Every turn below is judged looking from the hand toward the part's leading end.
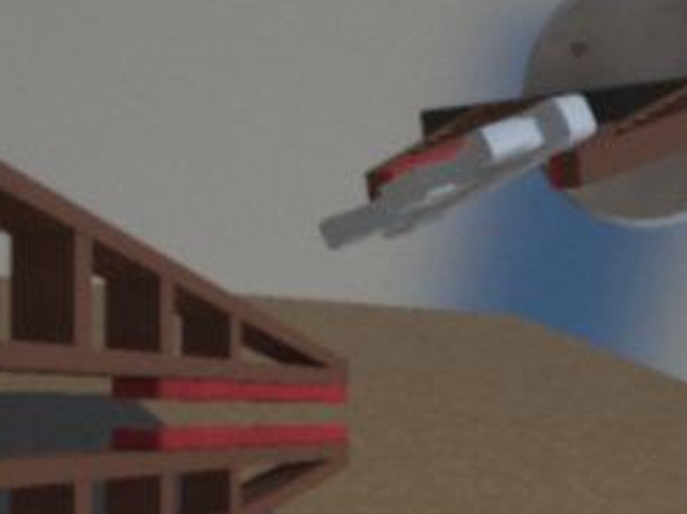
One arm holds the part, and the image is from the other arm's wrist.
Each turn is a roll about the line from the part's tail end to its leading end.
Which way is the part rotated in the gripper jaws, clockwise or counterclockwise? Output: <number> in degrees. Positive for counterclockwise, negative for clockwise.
-23
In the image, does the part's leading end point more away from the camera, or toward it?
toward
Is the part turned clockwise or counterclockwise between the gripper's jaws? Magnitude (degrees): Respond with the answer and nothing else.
clockwise, 23 deg
